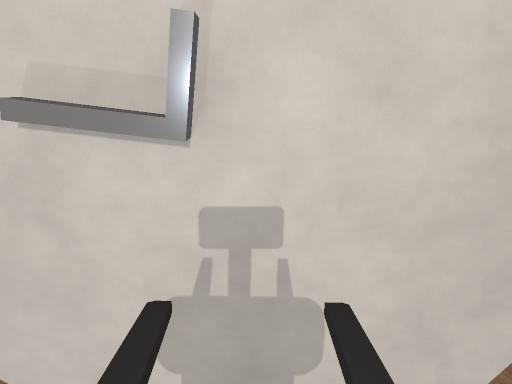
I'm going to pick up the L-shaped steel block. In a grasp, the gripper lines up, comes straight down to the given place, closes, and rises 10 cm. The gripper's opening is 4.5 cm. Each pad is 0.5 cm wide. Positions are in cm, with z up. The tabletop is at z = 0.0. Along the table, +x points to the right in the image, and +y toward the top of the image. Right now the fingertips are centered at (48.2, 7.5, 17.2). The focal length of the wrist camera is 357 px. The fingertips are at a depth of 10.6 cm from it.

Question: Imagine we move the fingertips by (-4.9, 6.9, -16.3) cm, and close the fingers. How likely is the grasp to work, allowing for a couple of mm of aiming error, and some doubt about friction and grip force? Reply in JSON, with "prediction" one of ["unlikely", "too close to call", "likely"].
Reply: {"prediction": "likely"}
